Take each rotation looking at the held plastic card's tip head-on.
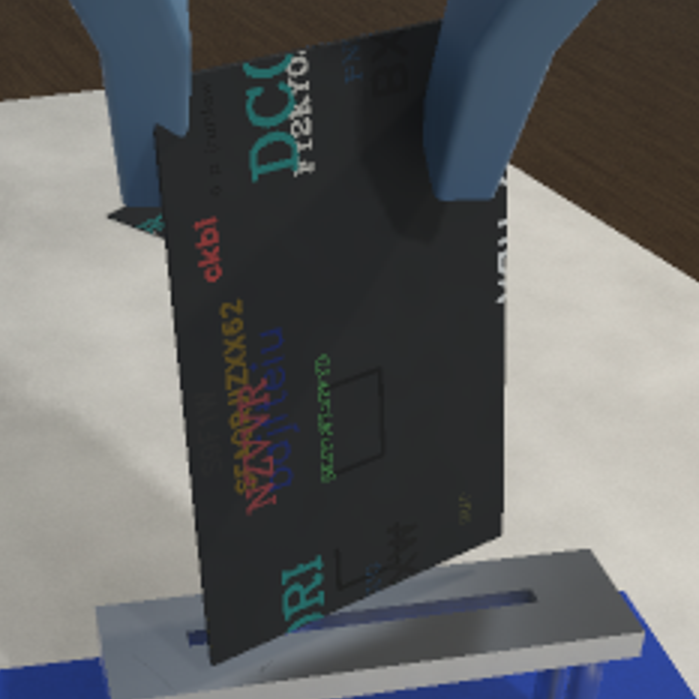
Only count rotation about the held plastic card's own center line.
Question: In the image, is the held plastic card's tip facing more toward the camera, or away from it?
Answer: Away

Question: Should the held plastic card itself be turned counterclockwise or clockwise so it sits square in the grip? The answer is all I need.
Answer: Counterclockwise
